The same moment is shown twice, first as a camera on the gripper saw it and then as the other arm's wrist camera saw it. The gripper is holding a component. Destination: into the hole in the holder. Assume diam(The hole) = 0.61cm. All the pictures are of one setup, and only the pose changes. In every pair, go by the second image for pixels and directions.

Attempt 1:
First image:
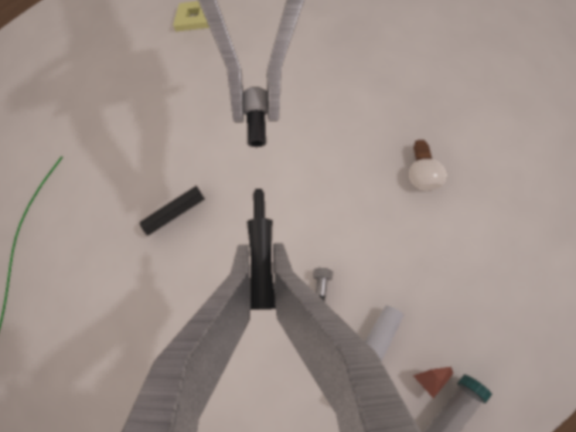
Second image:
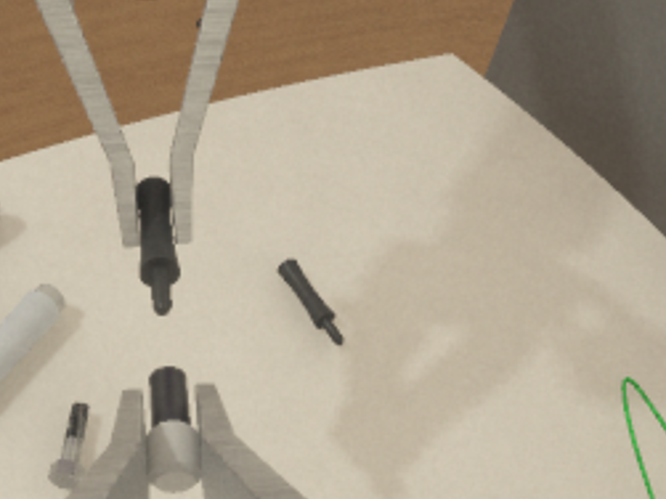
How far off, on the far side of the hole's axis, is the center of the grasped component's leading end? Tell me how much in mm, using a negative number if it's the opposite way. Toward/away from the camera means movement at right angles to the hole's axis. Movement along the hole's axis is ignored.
0

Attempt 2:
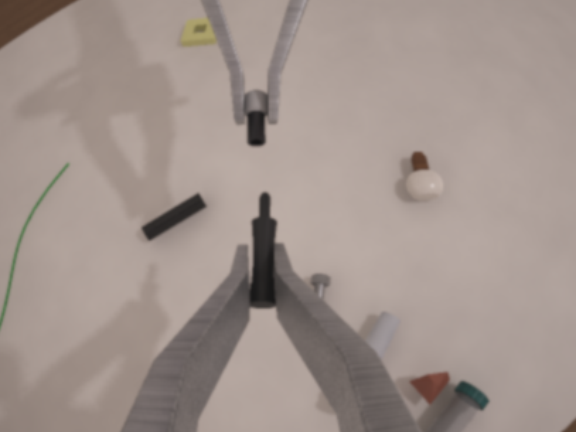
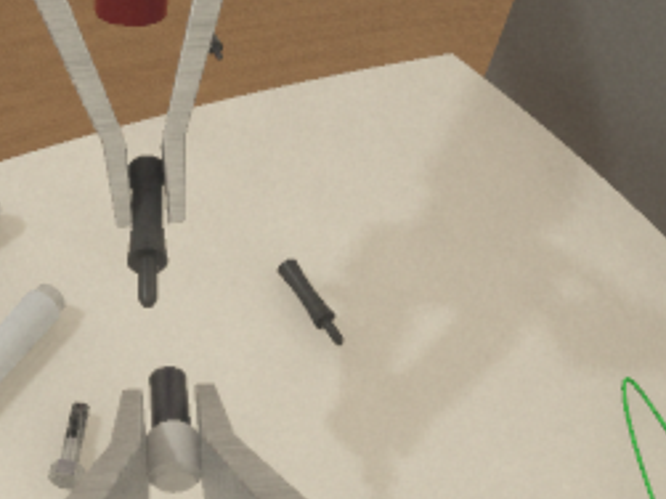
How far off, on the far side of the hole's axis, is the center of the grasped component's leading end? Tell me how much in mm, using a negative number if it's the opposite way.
1

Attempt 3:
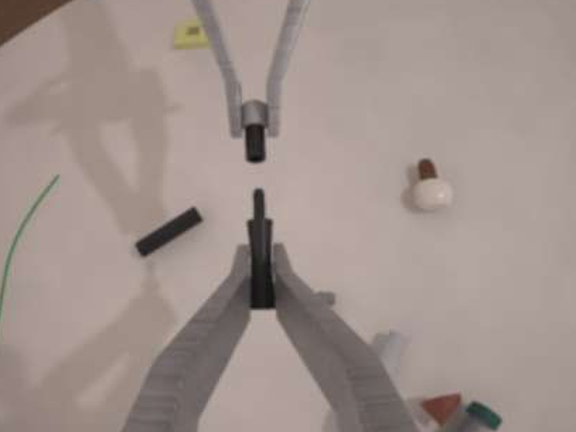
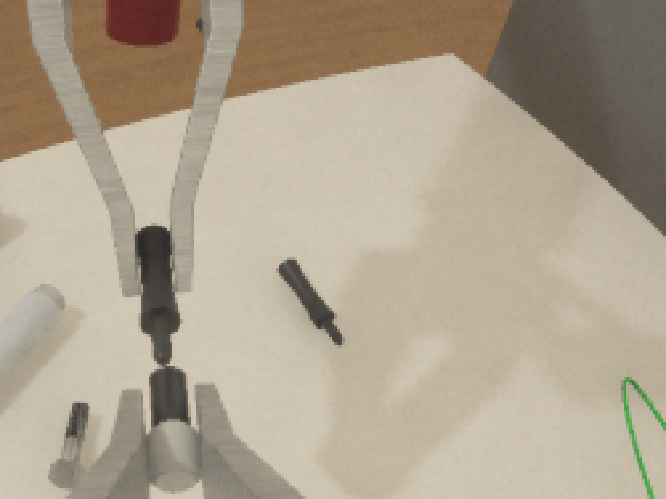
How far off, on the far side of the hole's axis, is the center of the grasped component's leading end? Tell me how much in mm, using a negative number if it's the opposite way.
7

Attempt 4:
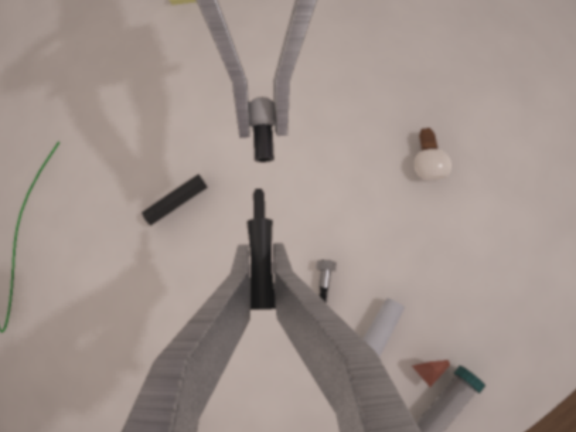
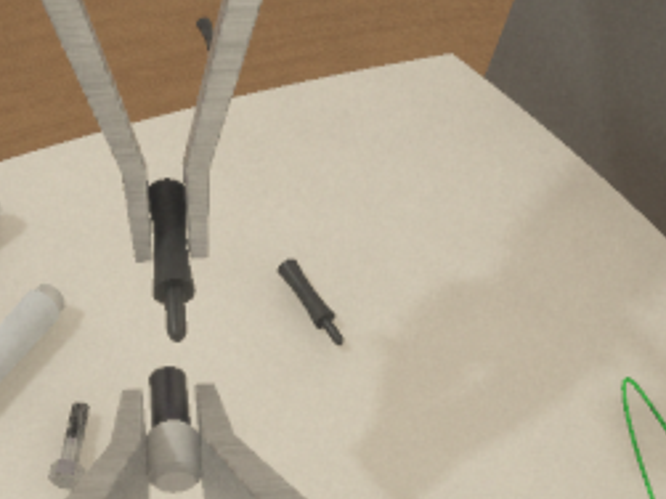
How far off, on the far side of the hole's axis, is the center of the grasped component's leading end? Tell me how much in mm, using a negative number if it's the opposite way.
1
